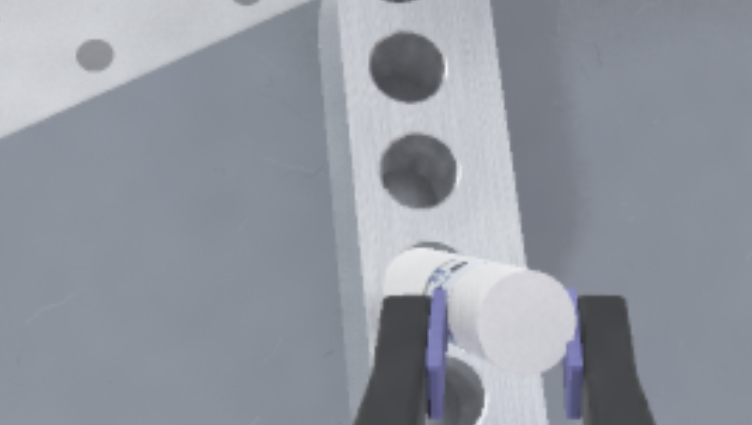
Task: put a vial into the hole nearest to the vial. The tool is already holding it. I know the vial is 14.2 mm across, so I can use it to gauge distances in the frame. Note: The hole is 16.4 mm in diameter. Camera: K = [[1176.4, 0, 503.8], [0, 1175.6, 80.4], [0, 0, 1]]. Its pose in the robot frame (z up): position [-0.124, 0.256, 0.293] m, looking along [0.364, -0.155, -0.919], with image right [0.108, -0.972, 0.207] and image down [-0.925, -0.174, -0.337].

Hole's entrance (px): (432, 280)
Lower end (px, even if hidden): (418, 285)
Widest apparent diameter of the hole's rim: 80 px
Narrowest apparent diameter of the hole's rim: 78 px
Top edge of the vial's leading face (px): (421, 251)
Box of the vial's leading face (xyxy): [385, 251, 451, 319]
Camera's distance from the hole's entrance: 24.7 cm
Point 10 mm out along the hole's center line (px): (439, 270)
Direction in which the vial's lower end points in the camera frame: [-0.30, 0.09, 0.95]
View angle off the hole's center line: 13°
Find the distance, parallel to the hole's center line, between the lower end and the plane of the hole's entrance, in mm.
Can't tell exactly when looking along the axis: about 3 to 28 mm. A side view would help.
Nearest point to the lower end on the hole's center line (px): (447, 261)
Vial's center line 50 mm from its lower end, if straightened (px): (465, 226)
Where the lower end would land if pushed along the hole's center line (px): (405, 302)
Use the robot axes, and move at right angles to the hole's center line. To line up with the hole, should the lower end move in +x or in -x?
+x
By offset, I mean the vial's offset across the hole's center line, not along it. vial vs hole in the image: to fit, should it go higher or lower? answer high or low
high
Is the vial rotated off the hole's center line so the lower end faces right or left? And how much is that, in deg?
Left, 6°
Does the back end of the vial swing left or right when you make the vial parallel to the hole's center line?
Left
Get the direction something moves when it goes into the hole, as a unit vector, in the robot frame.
[0.00, 0.00, -1.00]
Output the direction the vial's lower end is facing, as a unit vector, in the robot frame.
[0.23, 0.13, -0.96]
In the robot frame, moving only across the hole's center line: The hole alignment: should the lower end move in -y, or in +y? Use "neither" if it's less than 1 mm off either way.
-y
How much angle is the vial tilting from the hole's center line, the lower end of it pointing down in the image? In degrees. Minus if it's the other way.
-14
